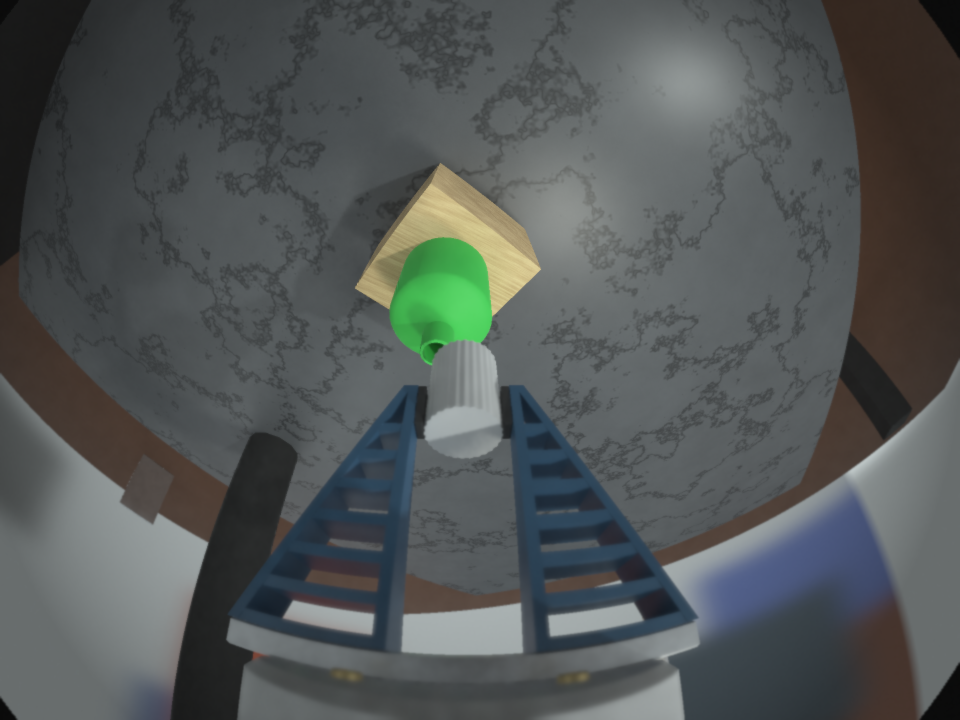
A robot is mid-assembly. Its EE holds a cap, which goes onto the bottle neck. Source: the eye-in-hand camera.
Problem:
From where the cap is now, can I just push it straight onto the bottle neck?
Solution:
No. Swing the cap's tail end 4 degrees farther from the camera, pivoting on its leading end. Shift the cap 10.4 mm left and 14.7 mm farther from the camera. Then slide it straight on.
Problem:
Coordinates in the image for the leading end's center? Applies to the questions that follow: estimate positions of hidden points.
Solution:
(464, 366)
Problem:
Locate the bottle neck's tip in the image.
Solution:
(436, 353)
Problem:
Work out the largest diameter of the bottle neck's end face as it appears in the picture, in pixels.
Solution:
34 px
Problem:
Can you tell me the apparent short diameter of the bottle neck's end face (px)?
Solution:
26 px
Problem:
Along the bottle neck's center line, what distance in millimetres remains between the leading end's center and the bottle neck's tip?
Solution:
23.3 mm
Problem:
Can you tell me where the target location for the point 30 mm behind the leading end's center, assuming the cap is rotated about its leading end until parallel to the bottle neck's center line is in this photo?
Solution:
(463, 439)
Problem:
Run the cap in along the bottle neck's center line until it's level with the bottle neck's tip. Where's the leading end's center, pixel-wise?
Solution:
(464, 325)
